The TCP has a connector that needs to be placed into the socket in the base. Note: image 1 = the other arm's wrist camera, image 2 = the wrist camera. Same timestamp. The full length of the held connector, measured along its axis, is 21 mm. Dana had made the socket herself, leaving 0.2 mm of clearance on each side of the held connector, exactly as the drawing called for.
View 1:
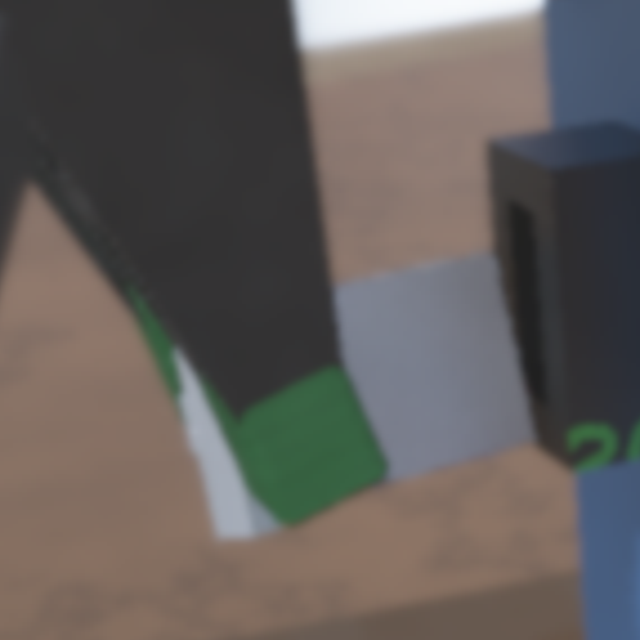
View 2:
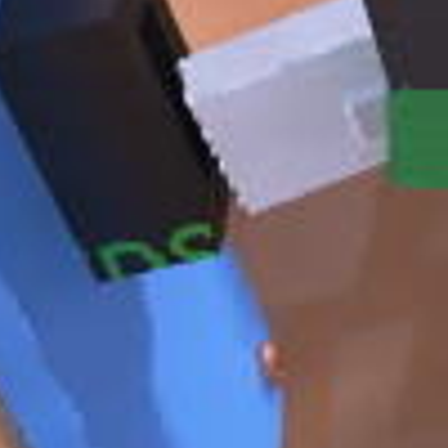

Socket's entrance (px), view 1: (527, 303)
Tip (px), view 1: (499, 348)
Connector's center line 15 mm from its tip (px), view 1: (300, 398)
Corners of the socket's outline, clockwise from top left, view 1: (506, 197), (534, 211), (548, 409), (521, 390)
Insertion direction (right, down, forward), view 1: [0.88, -0.15, 0.45]
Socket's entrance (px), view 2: (178, 92)
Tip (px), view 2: (211, 141)
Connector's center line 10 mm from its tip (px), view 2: (345, 88)
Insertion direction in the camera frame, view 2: [-0.94, 0.23, 0.26]
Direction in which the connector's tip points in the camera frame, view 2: [-0.93, 0.36, 0.08]
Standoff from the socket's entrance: 1.4 mm
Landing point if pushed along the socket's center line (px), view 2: (192, 145)
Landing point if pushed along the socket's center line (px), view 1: (520, 344)
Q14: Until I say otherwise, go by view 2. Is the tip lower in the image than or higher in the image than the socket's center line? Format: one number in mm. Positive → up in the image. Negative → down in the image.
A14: -3.9
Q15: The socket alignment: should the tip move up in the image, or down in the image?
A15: Up
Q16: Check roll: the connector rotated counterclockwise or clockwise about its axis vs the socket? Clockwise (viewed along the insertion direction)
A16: Counterclockwise
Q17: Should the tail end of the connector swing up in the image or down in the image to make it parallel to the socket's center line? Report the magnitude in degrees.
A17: 7° down
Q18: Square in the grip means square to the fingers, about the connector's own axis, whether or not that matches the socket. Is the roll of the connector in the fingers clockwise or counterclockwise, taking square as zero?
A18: Counterclockwise
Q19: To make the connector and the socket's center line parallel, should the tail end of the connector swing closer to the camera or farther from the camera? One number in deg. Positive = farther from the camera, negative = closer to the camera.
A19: -11
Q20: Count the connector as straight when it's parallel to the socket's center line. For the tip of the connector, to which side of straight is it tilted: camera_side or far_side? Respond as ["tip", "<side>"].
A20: ["tip", "camera_side"]
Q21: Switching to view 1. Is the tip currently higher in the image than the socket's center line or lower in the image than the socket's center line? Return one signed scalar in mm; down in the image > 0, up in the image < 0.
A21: 2.6
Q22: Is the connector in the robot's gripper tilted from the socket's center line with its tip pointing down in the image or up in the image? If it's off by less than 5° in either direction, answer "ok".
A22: ok
